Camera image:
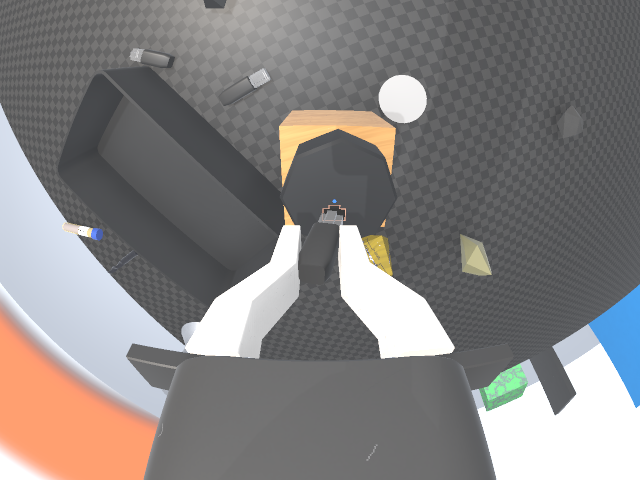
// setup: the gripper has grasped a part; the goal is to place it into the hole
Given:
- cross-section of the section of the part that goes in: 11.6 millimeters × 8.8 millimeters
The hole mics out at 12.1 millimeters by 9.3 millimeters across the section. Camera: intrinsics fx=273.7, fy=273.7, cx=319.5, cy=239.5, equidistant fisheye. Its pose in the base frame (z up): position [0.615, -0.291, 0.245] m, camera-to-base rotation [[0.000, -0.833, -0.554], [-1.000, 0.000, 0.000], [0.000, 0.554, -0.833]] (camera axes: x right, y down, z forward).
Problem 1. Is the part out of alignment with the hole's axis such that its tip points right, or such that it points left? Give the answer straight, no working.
Right
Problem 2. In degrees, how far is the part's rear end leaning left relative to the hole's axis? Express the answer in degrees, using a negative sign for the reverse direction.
13
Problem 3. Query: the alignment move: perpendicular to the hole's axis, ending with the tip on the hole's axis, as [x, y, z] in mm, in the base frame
[-0.5, -1.2, 0.0]
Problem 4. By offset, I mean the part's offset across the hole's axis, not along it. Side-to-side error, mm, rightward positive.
-1.2 mm
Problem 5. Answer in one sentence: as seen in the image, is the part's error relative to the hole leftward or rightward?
Its error is leftward.
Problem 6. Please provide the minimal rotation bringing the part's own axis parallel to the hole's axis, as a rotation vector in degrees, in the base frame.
[13, 0, 0]
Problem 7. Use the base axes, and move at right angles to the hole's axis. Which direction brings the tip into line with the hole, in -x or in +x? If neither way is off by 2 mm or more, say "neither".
neither
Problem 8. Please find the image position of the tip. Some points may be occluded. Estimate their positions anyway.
(332, 219)
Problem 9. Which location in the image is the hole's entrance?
(334, 214)
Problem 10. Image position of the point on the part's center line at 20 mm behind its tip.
(324, 239)
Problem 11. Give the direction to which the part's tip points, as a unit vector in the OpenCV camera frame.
[0.22, -0.54, 0.81]
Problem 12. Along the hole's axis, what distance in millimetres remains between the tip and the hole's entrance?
6.4 mm
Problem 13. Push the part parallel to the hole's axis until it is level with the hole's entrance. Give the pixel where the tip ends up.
(331, 214)
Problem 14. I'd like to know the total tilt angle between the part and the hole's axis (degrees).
13
